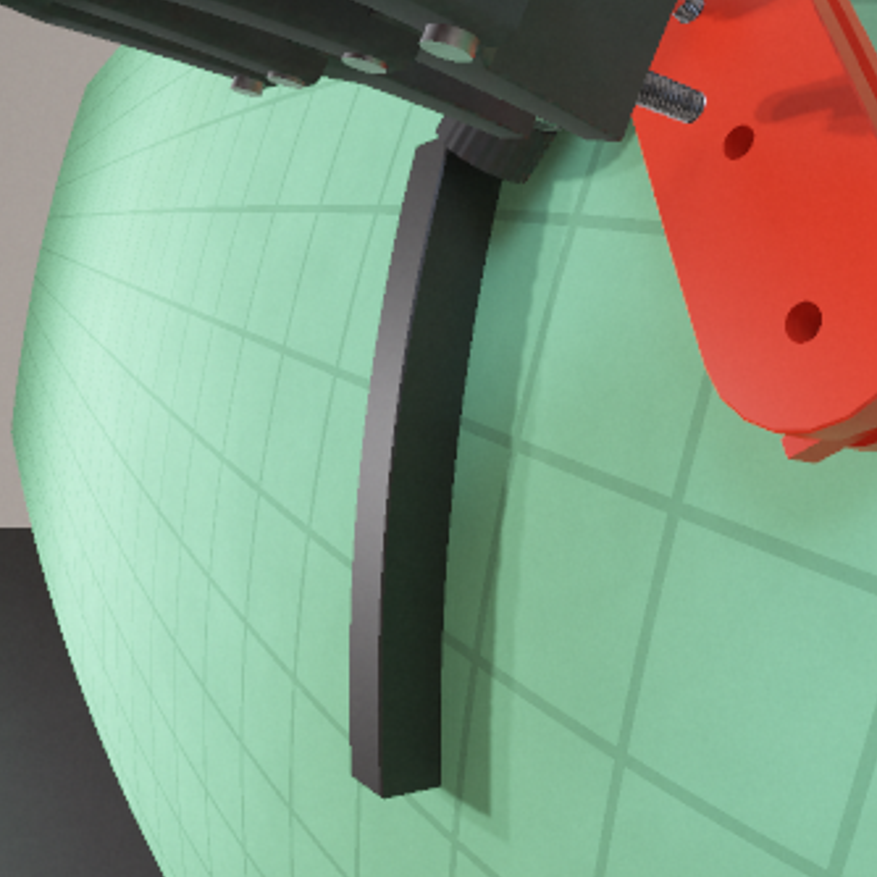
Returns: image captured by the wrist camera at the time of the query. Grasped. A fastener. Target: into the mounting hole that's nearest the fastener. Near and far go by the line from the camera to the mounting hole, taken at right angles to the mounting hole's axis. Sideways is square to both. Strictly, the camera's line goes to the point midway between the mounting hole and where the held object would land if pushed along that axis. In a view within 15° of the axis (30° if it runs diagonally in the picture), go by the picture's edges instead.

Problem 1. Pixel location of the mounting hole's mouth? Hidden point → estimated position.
[738, 142]
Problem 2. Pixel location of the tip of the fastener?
[694, 107]
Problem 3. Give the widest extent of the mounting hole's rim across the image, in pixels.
39
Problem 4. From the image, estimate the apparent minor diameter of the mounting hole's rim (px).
27
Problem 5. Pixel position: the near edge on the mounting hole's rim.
[749, 149]
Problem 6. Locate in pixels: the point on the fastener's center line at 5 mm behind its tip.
[667, 96]
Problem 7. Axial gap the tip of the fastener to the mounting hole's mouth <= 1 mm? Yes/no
No
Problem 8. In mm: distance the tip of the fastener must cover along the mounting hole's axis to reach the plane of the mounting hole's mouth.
6.1 mm
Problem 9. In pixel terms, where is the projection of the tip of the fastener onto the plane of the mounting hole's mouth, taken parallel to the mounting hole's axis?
[721, 124]
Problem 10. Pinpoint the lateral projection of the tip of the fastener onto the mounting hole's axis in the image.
[711, 125]
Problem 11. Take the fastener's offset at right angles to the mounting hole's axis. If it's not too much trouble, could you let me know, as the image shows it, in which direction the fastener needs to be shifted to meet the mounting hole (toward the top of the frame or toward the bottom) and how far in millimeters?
Toward the bottom of the frame, 0.8 mm
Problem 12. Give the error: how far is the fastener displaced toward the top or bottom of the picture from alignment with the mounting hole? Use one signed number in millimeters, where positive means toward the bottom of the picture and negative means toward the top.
-0.8 mm
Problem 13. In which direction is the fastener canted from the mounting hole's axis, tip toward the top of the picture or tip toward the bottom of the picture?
Up
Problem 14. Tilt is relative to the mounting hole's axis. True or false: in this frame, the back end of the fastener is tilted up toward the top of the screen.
False
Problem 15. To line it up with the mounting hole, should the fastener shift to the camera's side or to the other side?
the camera's side
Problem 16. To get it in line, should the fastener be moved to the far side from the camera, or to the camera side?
To the camera side, 5.0 mm.
